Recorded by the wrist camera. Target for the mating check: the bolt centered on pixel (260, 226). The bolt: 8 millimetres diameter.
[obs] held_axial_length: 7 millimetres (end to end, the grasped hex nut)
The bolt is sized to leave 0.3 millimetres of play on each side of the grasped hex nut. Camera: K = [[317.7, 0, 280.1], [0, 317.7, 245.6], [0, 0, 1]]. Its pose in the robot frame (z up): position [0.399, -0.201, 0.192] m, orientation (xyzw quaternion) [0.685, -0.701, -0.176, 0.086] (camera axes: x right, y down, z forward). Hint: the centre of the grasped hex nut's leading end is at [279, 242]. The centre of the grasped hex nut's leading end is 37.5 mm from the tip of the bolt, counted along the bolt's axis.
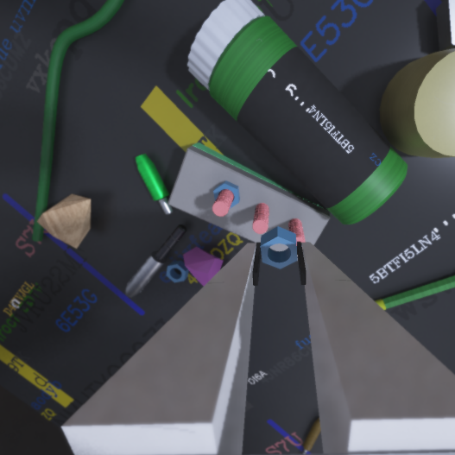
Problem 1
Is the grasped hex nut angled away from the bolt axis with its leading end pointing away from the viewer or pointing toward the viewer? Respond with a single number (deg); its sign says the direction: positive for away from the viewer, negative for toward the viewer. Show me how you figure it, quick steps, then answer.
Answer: If it were straight, the grasped hex nut would be seen about 25° from end-on
It's seen about 36° from end-on
Its back end leans 36 - 25 = 11° away from the viewer, so its leading end points toward the viewer
Answer: -11
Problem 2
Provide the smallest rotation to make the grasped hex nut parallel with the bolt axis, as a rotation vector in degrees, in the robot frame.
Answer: [1, 11, 1]
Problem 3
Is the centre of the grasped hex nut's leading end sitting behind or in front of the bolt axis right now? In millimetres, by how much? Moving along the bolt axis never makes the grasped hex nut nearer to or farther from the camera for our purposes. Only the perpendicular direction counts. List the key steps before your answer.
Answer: Leading end at [279, 242], bolt at [260, 226]
Gap along the axis ≈ 37.5 mm
Pushed straight on, it lands at [278, 209]
Its miss has a component of 18.3 px toward the viewer
Scale that way ≈ 1.93 px/mm
Offset = 18.3 / 1.93 = 9.5 mm
Answer: In front, 9.5 mm
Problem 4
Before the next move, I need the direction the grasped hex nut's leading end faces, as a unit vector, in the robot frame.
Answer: [0.26, 0.11, -0.96]
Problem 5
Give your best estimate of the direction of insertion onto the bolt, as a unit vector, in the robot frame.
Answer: [0.07, 0.13, -0.99]
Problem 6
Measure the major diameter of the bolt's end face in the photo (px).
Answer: 16 px
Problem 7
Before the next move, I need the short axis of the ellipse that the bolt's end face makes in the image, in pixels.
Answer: 14 px
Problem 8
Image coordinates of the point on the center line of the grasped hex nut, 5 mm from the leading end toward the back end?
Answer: [279, 250]
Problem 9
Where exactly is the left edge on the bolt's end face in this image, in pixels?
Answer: [252, 226]
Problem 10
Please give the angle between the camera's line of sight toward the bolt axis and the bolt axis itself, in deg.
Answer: 22 degrees
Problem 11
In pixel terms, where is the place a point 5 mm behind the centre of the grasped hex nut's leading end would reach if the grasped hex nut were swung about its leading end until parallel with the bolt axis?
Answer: [279, 248]
